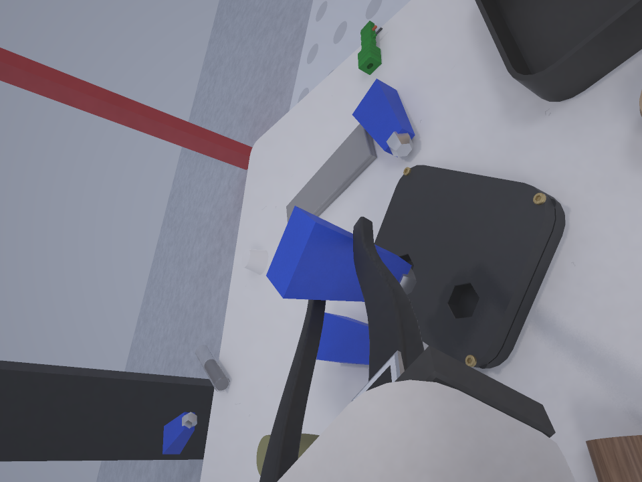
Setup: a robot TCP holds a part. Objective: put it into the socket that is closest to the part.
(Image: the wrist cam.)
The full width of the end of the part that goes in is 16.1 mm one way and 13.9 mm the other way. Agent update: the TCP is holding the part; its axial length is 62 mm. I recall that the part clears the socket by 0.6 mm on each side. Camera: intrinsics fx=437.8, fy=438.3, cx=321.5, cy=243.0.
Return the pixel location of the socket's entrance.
[462, 300]
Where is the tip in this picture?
[408, 282]
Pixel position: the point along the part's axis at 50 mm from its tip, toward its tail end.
[315, 257]
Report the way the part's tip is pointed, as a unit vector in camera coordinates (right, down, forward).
[0.81, 0.23, 0.53]
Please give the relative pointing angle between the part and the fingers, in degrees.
66.0°
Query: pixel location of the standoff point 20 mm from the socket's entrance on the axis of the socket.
[432, 292]
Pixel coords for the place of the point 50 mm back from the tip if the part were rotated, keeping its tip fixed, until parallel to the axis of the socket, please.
[314, 256]
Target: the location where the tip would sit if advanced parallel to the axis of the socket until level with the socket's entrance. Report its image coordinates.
[447, 293]
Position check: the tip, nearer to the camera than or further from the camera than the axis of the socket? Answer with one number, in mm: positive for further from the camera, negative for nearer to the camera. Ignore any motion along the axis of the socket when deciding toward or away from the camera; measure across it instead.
9.6
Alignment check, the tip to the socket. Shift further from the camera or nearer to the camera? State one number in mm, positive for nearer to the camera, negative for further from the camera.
9.6
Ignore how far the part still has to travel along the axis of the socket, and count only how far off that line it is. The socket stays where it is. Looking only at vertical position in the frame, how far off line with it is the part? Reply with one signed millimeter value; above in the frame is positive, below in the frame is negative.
+1.7 mm
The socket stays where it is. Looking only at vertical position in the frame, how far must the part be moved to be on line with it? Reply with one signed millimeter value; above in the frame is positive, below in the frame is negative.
-1.7 mm
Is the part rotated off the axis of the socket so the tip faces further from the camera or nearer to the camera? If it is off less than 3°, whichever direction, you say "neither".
neither
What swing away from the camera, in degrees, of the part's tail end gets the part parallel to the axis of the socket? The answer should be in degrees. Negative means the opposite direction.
1.1
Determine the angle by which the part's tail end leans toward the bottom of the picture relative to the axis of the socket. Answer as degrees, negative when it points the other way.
0.5
